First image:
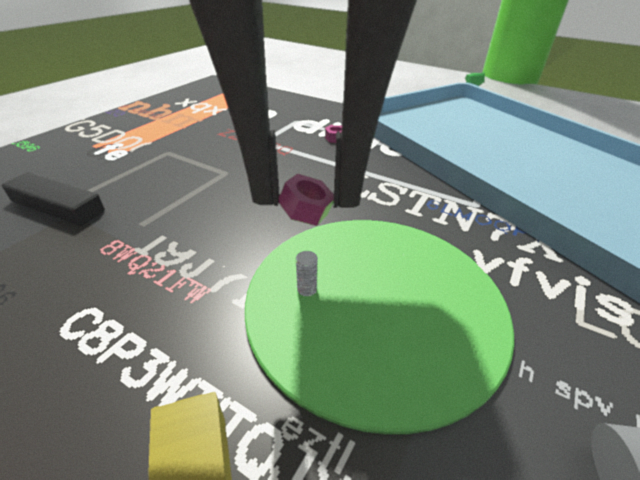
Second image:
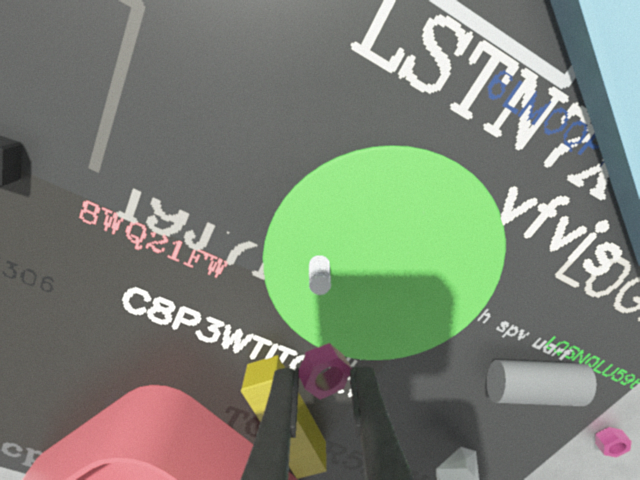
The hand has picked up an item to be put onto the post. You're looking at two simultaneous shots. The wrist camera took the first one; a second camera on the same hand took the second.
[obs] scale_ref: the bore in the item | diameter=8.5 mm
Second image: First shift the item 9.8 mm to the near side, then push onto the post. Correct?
No. Swing the item's tail end 20.8° left, pivoting on its leading end. Then make that move, and slide it straight on.
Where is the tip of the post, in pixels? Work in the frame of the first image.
(306, 257)
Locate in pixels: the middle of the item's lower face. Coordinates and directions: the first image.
(302, 209)
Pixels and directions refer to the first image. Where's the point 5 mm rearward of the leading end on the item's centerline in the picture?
(308, 195)
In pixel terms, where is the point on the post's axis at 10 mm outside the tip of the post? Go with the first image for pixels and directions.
(306, 234)
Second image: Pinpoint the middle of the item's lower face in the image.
(320, 362)
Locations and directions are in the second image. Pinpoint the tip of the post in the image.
(319, 285)
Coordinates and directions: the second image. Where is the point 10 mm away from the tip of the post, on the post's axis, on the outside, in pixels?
(319, 302)
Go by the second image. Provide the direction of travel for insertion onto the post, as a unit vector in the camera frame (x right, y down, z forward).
[-0.01, -0.42, 0.91]
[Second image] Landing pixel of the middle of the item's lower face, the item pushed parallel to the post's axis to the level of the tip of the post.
(319, 309)
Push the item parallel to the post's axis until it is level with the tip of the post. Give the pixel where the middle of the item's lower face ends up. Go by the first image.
(304, 277)
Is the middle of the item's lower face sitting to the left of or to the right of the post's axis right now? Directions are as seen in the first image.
Left
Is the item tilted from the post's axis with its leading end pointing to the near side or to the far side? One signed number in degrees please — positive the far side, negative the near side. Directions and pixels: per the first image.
1.3
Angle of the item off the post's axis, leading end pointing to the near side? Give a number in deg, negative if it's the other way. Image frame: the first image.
-1.3
